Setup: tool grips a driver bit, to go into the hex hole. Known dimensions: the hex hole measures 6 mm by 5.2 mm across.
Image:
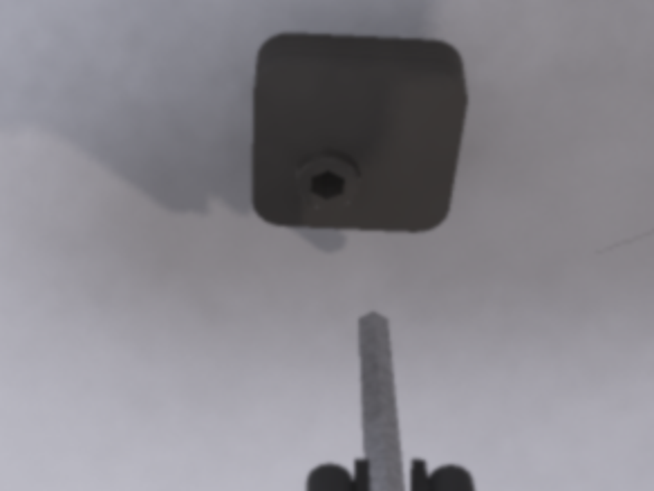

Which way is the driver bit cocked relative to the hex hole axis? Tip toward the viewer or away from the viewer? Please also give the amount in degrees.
Away, 19.5 degrees
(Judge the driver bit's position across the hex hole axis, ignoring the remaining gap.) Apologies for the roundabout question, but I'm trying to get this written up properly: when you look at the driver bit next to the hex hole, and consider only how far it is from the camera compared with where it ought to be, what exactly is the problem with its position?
It's too far from the camera
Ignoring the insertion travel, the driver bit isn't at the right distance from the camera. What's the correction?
Bring it closer to the camera.
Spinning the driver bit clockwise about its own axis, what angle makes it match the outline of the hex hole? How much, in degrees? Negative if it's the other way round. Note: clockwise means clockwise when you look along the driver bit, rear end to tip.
2.7
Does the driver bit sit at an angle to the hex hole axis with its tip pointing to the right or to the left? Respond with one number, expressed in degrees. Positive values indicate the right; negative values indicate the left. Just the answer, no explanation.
-0.7
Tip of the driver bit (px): (372, 325)
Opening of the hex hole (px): (327, 185)
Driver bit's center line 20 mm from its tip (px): (377, 387)
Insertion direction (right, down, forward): [0.01, -0.69, 0.72]
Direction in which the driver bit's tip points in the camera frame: [0.01, -0.42, 0.91]
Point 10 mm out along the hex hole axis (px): (327, 228)
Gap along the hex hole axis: 8.7 mm
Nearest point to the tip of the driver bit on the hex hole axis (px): (327, 222)
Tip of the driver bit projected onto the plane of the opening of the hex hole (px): (371, 287)
